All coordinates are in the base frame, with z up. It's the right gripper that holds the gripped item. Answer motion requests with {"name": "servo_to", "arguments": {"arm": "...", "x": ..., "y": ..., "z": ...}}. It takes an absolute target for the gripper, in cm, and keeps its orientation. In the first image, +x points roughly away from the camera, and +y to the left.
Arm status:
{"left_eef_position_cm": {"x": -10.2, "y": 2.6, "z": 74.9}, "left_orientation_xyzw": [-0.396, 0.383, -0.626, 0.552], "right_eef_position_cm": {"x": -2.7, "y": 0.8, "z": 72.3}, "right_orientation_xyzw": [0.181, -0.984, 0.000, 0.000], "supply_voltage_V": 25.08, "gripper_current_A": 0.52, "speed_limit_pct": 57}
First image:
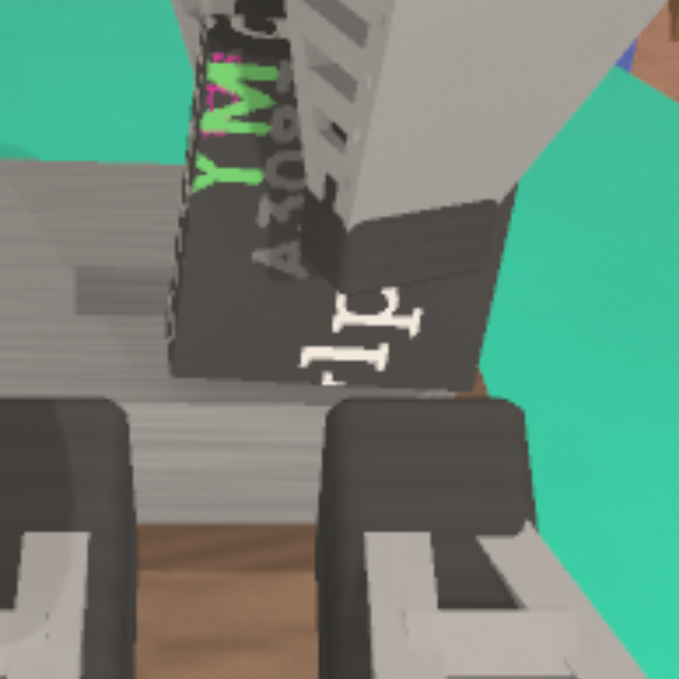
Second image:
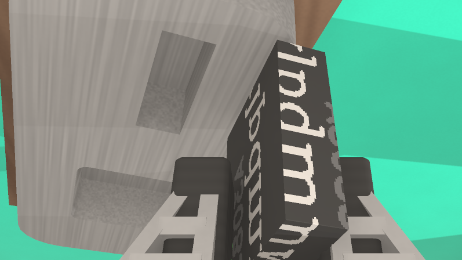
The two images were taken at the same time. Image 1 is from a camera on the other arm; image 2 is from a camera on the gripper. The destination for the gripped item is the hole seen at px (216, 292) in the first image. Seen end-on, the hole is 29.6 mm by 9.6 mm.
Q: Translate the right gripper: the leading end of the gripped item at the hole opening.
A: {"name": "servo_to", "arguments": {"arm": "right", "x": -0.9, "y": 1.6, "z": 71.9}}
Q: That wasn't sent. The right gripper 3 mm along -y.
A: {"name": "servo_to", "arguments": {"arm": "right", "x": -2.7, "y": 0.5, "z": 72.3}}
